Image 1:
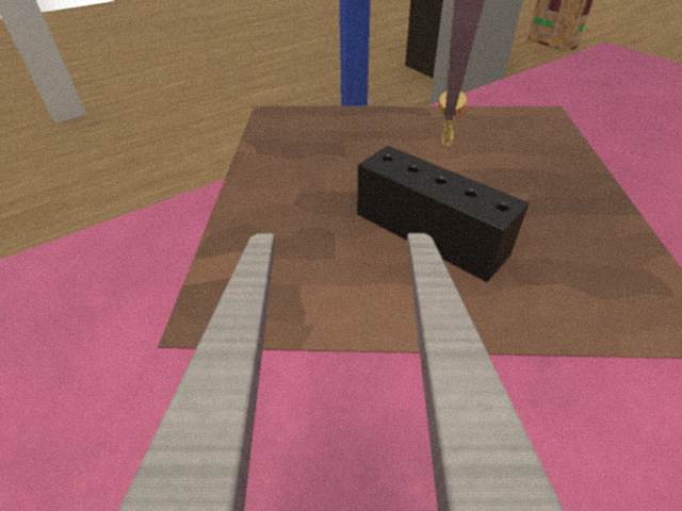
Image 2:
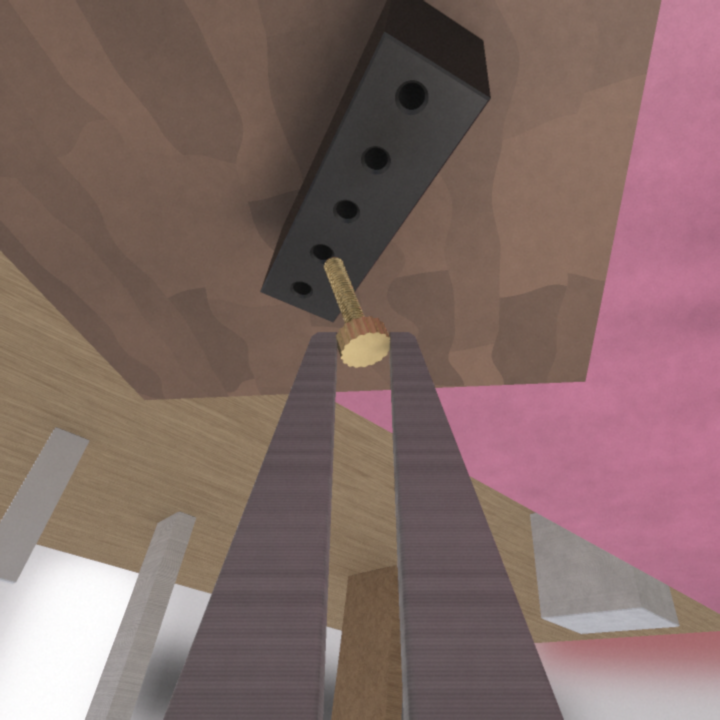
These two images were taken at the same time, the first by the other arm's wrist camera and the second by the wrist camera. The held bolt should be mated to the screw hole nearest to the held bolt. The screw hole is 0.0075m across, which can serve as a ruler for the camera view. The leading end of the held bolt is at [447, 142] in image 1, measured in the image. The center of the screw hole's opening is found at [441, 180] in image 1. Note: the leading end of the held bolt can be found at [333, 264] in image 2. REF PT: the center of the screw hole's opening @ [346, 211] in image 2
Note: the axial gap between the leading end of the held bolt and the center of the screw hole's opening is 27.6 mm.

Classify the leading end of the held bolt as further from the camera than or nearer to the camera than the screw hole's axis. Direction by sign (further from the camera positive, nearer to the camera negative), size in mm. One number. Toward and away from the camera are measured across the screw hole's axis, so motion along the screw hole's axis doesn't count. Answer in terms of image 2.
+0.5
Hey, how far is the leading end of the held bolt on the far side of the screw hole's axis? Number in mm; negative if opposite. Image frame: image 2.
+0.5
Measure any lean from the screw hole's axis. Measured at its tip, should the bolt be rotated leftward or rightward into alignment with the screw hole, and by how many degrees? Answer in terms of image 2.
Rightward, 22°
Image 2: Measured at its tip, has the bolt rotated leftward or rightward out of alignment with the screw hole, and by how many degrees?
Leftward, 22°
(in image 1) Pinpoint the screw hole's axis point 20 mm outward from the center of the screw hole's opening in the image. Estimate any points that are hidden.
[445, 153]
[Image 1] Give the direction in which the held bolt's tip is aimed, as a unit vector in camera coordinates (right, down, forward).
[0.13, 0.41, 0.90]
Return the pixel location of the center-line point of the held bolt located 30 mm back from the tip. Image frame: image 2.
[360, 334]
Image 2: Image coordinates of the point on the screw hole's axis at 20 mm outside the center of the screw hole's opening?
[338, 248]
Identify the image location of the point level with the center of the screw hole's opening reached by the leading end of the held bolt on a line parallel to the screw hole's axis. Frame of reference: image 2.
[344, 212]
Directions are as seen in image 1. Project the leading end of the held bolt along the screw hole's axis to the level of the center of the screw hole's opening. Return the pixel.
[440, 179]
